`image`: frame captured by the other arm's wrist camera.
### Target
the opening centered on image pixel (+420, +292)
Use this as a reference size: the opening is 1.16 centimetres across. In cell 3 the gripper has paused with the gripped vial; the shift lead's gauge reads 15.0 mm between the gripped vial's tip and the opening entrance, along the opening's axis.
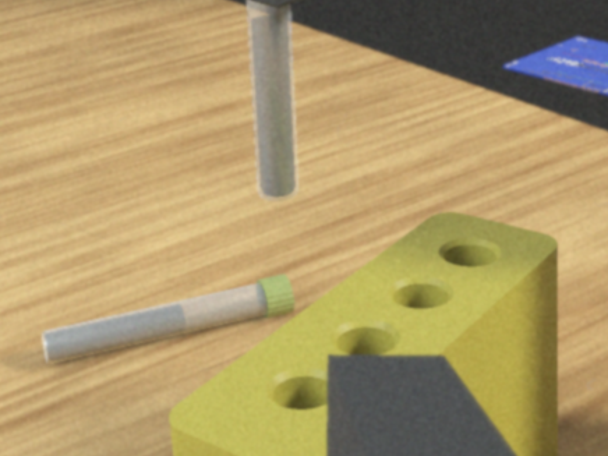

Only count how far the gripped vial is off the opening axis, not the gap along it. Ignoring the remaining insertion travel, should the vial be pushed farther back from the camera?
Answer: No.

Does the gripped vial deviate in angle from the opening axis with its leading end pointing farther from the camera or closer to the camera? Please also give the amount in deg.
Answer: closer, 0.2°
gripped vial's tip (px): [278, 193]
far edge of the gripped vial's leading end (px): [278, 186]
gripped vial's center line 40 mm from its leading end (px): [269, 24]
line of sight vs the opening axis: 60.9°
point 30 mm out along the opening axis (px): [415, 161]
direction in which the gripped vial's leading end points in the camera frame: [0.06, 0.95, 0.30]
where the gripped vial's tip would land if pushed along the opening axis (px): [282, 253]
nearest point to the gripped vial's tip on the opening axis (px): [418, 227]
